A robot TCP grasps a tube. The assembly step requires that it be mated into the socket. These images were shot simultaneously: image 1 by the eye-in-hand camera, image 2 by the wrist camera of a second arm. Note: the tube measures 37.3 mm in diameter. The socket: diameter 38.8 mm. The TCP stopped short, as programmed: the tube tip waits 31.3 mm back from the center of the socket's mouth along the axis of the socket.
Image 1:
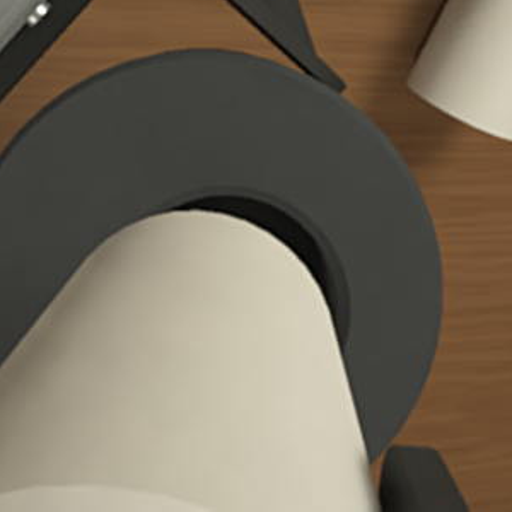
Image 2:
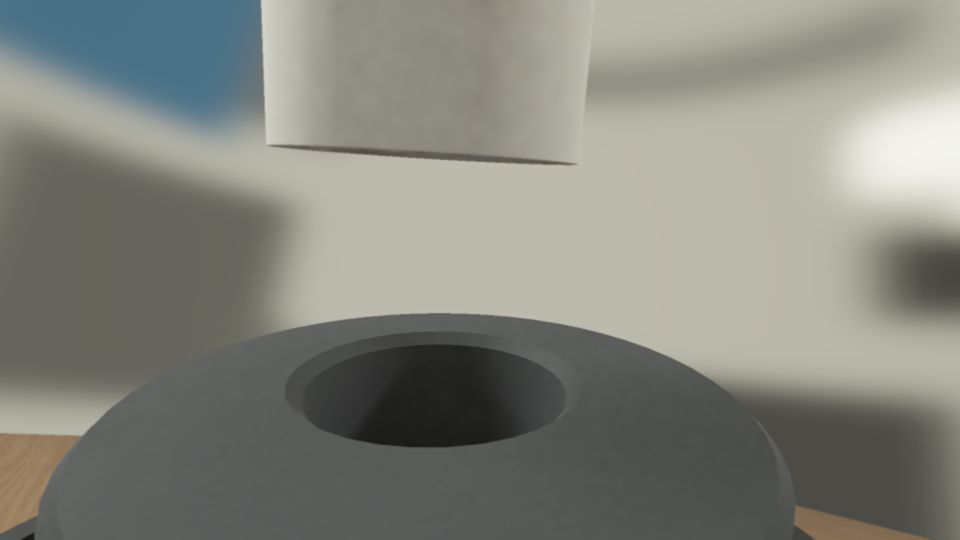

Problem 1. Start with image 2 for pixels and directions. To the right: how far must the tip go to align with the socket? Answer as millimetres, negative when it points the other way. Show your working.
Tip at (428, 156), socket at (437, 372)
Gap along the axis ≈ 31.3 mm
Pushed straight in, it lands at (427, 391)
Its miss has a component of 10.2 px to the left
Scale that way ≈ 6.99 px/mm
Offset = 10.2 / 6.99 = 1.5 mm
Answer: 1.5

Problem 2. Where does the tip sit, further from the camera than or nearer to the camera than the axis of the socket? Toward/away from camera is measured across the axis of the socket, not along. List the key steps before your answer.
Image 2: tip at (428, 156), socket at (437, 372)
Image 1: tip at (193, 352), socket at (225, 310)
Let g be the gap along the axis, d the offset away from image 2's camera, and s the offset to the right in image 2
s ≈ -1.5 mm
In image 2 it looks 26.6 mm out along the axis: 0.93 g + 0.37 d = 26.6
In image 1 it looks -4.5 mm across the axis (right is positive): 0.8 d - 0.61 s = -4.5
Solving: g = 31.3 mm, d = -6.8 mm
Answer: Nearer

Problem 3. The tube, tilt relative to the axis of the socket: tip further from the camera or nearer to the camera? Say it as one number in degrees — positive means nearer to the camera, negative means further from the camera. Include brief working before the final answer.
Tip at (428, 156)
10 mm back along its center line: (431, 71)
If it were straight, that would be at (428, 72)
The difference has a component of 1.0 px nearer to the camera
At about 2.04 px/mm, that's 1.0 / 2.04 = 0.5 mm
Its rear end leans asin(0.5 / 10) = 3° that way, so its tip points further from the camera
Answer: -3

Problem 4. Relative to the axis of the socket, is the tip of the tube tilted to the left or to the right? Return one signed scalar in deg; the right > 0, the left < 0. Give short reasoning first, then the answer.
Tip at (428, 156)
10 mm back along its center line: (431, 71)
If it were straight, that would be at (428, 72)
The difference has a component of 2.5 px to the right
At about 8.25 px/mm, that's 2.5 / 8.25 = 0.3 mm
Its rear end leans asin(0.3 / 10) = 2° that way, so its tip points to the left
Answer: -2
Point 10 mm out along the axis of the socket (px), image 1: (226, 331)
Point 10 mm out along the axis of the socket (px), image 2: (437, 307)
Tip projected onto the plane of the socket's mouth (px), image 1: (197, 281)
